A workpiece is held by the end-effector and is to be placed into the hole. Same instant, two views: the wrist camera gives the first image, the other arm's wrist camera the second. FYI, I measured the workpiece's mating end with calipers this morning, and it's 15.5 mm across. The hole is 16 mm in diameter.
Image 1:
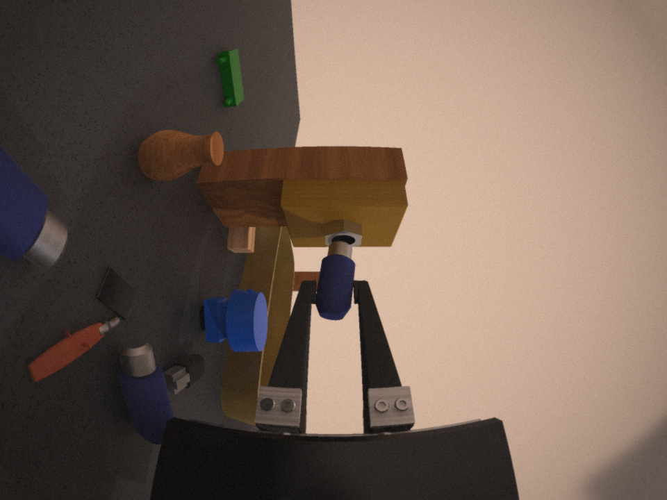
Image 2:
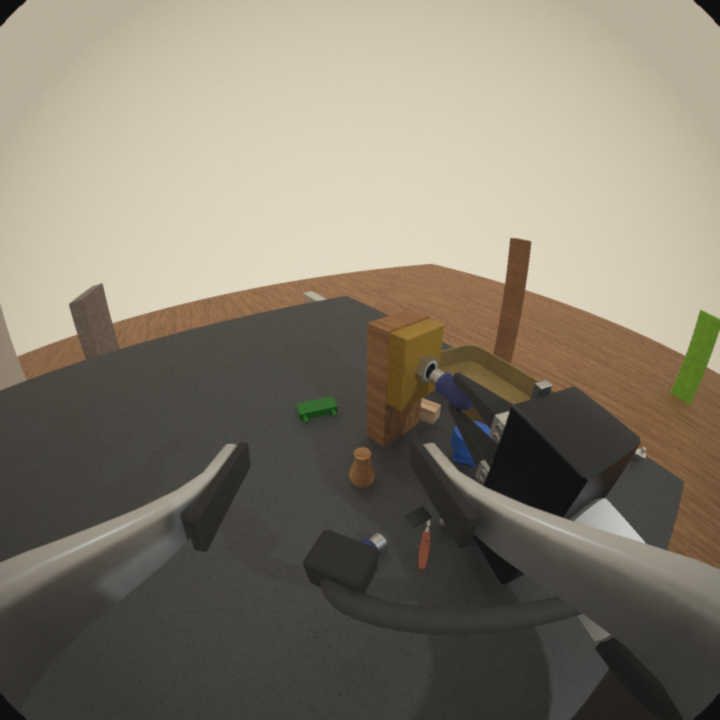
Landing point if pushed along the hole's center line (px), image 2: (429, 372)
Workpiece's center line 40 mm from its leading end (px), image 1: (333, 302)
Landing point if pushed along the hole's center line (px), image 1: (340, 239)
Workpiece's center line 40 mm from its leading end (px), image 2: (463, 397)
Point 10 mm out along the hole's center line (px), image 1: (343, 254)

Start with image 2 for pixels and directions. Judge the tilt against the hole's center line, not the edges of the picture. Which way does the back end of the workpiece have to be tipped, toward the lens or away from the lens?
Away from the lens

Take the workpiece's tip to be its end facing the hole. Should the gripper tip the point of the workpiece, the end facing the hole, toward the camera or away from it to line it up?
Toward the camera

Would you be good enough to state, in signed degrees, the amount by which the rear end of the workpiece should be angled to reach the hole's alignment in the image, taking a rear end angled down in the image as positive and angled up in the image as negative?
-10°
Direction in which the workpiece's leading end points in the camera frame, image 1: [0.13, -0.84, 0.52]
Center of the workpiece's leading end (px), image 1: (340, 245)
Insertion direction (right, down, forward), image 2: [-0.66, -0.35, 0.67]
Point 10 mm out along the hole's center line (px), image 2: (438, 374)
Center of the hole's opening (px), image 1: (343, 240)

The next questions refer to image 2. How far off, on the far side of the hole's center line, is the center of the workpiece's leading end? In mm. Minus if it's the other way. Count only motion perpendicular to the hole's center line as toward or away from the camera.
-0.2
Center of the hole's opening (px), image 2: (430, 370)
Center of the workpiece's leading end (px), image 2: (432, 374)
